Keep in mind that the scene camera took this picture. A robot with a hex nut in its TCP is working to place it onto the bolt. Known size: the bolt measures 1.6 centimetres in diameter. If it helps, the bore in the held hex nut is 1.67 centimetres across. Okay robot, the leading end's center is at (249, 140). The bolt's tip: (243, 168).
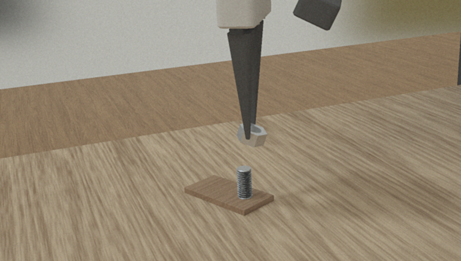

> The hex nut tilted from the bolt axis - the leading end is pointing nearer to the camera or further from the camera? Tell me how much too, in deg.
further, 5°

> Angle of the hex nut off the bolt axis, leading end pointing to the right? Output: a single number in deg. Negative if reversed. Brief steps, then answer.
Leading end at (249, 140)
10 mm back along its center line: (252, 132)
If it were straight, that would be at (249, 131)
The difference has a component of 3.2 px to the right
At about 0.99 px/mm, that's 3.2 / 0.99 = 3.2 mm
Its rear end leans asin(3.2 / 10) = 19° that way, so its leading end points to the left
Answer: -19
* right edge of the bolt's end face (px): (250, 167)
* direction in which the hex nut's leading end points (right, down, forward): [-0.27, 0.88, 0.39]
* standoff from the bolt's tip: 30.2 mm
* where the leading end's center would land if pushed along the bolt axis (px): (251, 168)
